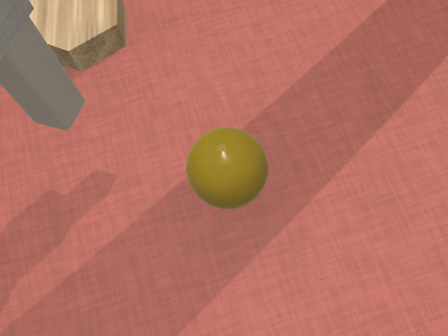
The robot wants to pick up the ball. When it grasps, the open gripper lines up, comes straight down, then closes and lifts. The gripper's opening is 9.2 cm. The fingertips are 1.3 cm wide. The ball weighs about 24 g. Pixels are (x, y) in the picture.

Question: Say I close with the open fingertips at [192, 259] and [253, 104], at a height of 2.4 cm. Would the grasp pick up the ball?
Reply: Yes.
